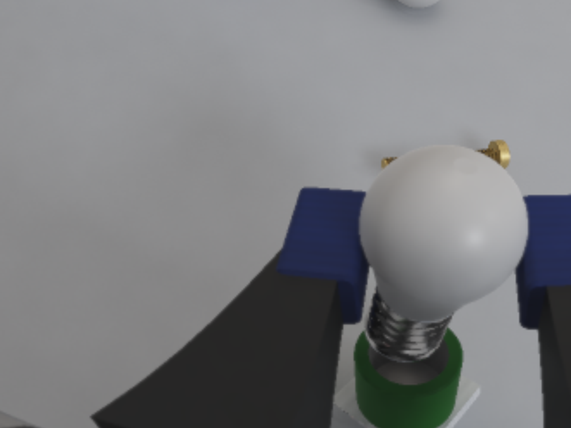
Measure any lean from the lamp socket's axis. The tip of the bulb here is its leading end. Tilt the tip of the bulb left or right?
Right
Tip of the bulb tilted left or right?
Left
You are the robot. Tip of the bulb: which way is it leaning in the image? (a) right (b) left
b
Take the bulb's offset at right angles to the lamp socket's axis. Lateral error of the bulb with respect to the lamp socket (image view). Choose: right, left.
Left
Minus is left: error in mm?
-1 mm
